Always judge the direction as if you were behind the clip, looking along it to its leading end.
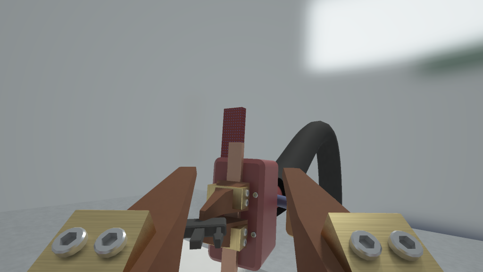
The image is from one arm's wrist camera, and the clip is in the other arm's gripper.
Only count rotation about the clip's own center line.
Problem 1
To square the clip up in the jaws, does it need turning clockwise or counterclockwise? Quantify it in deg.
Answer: counterclockwise, 5 deg

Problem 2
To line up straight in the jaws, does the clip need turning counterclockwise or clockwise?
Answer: counterclockwise

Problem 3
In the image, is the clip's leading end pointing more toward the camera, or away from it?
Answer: toward
